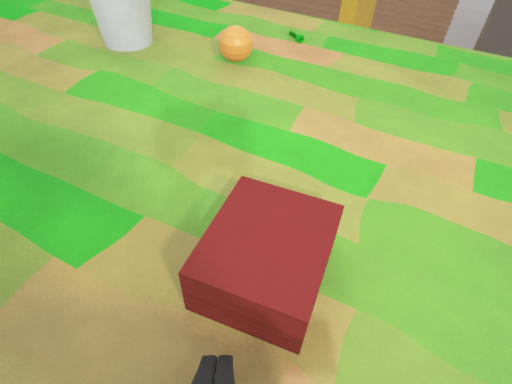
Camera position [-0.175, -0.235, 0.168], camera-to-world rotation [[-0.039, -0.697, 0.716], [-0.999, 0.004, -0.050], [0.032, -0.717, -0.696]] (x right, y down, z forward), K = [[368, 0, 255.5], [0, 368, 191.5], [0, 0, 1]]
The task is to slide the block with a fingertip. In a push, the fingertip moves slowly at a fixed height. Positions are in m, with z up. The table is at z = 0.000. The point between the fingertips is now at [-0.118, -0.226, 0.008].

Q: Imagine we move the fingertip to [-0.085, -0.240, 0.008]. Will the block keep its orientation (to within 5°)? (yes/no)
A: yes
